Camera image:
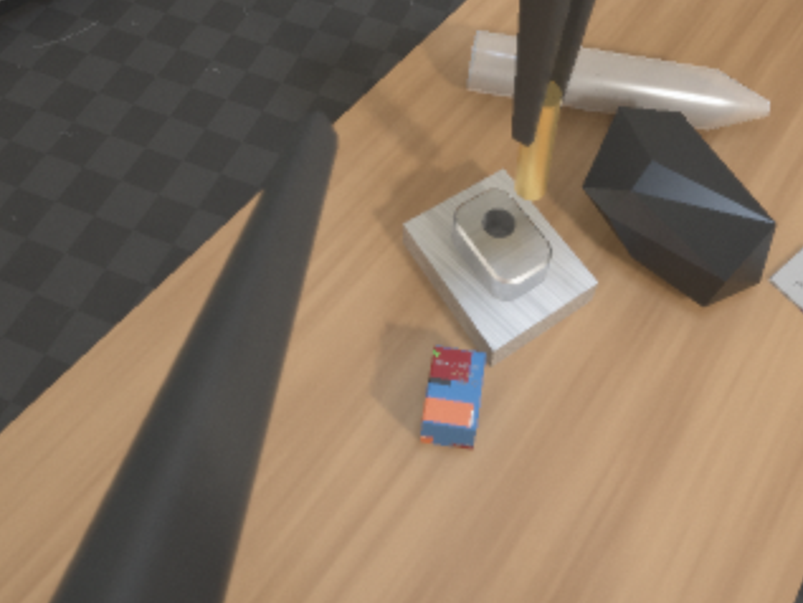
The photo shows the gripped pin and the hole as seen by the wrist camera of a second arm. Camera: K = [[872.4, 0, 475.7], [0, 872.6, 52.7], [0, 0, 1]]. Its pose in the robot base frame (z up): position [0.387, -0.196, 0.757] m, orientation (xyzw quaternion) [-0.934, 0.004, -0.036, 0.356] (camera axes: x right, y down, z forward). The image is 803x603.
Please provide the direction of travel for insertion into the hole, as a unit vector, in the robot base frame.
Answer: [0.00, 0.00, -1.00]

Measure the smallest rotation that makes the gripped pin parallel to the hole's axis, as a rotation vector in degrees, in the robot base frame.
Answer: [1, 2, 0]

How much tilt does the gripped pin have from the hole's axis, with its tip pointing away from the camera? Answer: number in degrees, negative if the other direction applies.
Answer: 0

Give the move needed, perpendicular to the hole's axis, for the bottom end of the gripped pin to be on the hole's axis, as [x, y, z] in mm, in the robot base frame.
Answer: [-10.2, -6.4, 0.0]

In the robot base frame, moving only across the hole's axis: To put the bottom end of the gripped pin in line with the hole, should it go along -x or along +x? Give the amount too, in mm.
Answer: -x, 10.2 mm

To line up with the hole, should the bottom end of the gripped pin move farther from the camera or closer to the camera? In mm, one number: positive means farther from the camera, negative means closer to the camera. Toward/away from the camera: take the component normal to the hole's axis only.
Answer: -8.4

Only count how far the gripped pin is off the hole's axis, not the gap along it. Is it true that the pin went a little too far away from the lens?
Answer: Yes

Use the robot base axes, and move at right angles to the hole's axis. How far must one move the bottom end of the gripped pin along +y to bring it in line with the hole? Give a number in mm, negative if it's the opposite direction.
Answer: -6.4
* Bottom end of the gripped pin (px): [530, 186]
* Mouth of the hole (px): [498, 223]
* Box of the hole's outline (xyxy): [481, 208, 515, 238]
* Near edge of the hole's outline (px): [495, 237]
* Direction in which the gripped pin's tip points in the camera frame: [-0.03, 0.67, 0.74]
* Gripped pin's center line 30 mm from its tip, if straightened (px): [540, 135]
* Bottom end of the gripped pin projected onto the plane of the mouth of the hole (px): [526, 207]
